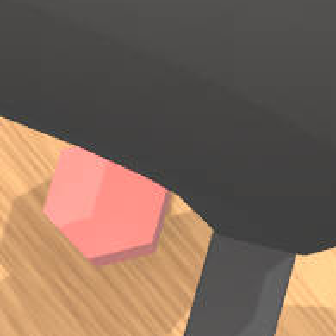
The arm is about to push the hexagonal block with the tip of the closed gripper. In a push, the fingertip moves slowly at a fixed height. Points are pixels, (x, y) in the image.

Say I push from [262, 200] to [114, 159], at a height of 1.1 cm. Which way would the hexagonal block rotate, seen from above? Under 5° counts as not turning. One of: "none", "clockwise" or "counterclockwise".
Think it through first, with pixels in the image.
In the image, it goes mostly left.
The center of mass is at [109, 203].
The push's line passes above the center of mass.
Pushing left, above the center of mass, turns it counterclockwise.
Answer: counterclockwise
